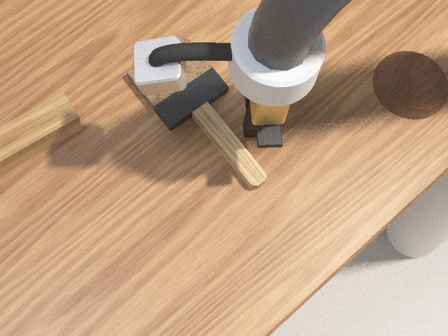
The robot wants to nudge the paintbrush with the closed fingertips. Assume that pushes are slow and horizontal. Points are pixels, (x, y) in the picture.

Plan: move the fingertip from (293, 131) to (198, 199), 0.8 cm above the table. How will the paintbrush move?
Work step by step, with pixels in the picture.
In the picture, it goes mostly left.
The center of mass is at (193, 101).
The push's line passes below the center of mass.
Pushing left, below the center of mass, turns it clockwise.
Answer: It slides, and turns clockwise by about 40° (seen from above).
